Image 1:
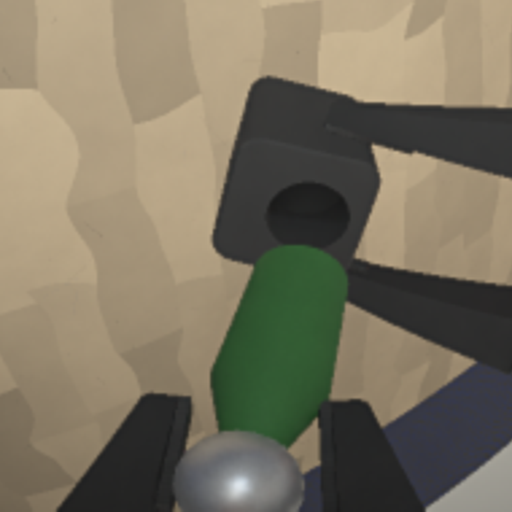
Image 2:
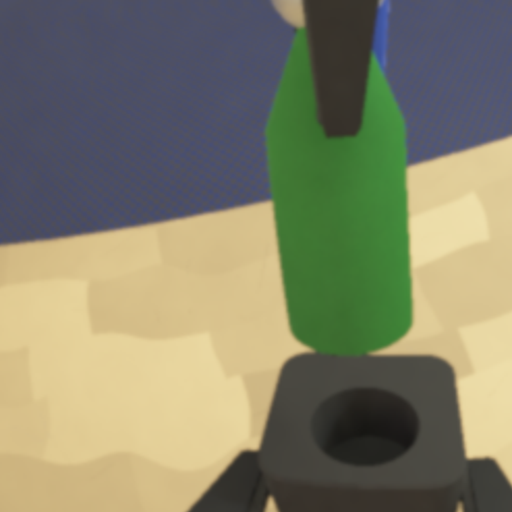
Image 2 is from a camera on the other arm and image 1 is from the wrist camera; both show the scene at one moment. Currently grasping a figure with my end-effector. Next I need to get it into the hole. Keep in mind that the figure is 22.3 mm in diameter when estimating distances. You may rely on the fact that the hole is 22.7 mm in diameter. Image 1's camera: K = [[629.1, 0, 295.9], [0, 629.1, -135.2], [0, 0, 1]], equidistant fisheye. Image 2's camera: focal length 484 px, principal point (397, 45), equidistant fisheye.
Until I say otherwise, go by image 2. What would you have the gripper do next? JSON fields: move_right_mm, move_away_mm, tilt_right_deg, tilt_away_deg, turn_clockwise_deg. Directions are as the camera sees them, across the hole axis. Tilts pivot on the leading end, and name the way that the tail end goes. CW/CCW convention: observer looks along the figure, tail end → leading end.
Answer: {"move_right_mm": 1.2, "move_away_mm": -2.2, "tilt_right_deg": 2, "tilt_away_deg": -9, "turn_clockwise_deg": 0}
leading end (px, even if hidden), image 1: (299, 281)
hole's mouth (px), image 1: (308, 217)
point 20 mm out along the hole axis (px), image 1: (309, 257)
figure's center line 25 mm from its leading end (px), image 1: (280, 350)
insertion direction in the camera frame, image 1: [0.00, 0.02, 1.00]
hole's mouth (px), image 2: (365, 424)
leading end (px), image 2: (351, 322)
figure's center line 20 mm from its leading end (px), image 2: (342, 222)
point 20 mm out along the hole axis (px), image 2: (360, 364)
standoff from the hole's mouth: 29.2 mm
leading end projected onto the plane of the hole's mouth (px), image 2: (358, 417)
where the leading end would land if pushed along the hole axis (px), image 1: (299, 220)
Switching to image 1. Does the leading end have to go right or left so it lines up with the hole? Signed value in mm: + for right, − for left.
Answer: 2.4
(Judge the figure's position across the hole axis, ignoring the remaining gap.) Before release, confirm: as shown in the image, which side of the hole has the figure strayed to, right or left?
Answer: Left
